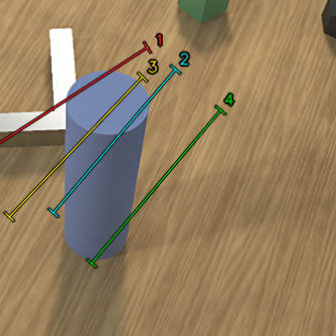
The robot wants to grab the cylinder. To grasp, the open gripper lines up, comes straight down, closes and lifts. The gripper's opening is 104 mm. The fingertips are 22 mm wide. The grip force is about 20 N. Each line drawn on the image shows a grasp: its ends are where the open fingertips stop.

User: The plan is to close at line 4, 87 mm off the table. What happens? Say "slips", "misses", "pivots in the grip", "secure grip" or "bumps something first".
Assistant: misses
